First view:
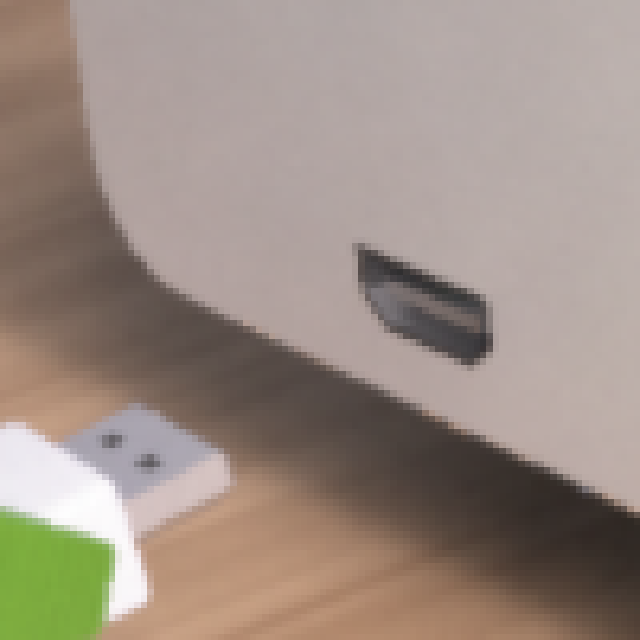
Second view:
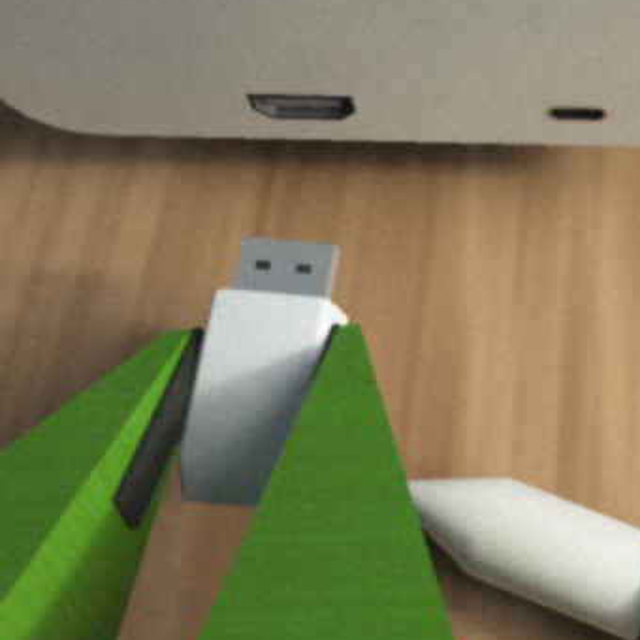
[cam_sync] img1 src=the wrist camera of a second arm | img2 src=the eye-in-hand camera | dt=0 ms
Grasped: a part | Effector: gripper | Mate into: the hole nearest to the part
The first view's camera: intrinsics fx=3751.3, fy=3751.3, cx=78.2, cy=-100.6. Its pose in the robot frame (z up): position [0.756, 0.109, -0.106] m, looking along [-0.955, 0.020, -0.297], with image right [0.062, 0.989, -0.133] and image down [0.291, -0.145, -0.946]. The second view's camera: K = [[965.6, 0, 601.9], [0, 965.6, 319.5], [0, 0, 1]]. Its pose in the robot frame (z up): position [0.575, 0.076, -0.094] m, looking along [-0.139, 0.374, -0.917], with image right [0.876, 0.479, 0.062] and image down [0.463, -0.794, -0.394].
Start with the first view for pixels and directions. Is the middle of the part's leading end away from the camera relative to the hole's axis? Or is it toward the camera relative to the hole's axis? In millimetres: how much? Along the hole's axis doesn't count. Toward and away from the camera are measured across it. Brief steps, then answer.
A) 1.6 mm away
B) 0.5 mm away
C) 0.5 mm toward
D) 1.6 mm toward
The first view: leading end at x=189, y=453, hole at x=424, y=309
The second view: leading end at x=294, y=244, hole at x=303, y=107
Let g be the gap along the axis, d the offset away from the first view's camera, and s the offset downward in the first view
s ≈ 3.1 mm
In the first view it looks 19.7 mm out along the axis: 0.85 g + 0.53 d = 19.7
In the second view it looks 1.1 mm across the axis (right is positive): -0.7 d + 0.71 s = 1.1
Solving: g = 22.2 mm, d = 1.6 mm
So: A

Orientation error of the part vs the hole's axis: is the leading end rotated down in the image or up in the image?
up

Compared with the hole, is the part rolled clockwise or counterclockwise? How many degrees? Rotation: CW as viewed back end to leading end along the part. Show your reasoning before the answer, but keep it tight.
Across its leading end, its midline runs from x=180, y=425 to x=198, y=480
Matched to the hole, that would run from x=182, y=426 to x=197, y=479
So it's rolled about 6° counterclockwise
So: counterclockwise, 6 degrees

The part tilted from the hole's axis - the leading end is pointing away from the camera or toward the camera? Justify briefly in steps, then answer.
Leading end at x=189, y=453
10 mm back along its center line: x=71, y=514
If it were straight, that would be at x=75, y=501
The difference has a component of 10.5 px away from the camera
At about 6.16 px/mm, that's 10.5 / 6.16 = 1.7 mm
Its back end leans asin(1.7 / 10) = 10° that way, so its leading end points toward the camera
So: toward

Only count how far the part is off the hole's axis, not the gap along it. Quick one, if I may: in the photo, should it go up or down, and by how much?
Up, 3.1 mm
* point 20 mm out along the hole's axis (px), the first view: x=208, y=398
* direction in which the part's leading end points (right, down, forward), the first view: [0.86, -0.39, 0.34]
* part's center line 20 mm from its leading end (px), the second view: x=268, y=374
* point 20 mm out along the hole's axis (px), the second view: x=289, y=219
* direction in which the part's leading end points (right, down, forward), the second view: [0.11, -0.96, 0.26]
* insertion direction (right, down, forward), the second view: [-0.02, -0.92, 0.39]
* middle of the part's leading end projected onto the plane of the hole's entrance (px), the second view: x=309, y=120
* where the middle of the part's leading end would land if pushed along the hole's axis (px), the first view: x=430, y=352

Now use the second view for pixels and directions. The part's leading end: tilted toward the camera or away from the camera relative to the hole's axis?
toward

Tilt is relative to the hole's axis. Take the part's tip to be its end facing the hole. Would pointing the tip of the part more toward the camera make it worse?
Yes

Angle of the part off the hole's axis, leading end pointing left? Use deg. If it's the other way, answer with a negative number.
-4

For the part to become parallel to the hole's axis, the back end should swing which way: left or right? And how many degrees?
right, 4 degrees
